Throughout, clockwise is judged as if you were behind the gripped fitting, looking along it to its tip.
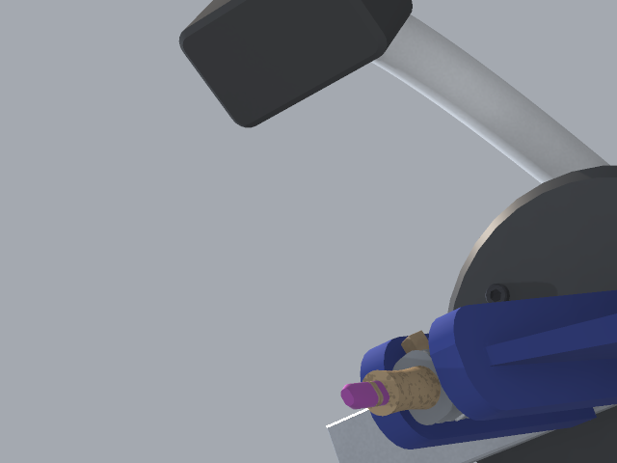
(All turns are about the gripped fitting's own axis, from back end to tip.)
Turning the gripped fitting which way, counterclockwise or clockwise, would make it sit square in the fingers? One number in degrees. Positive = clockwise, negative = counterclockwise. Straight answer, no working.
-13
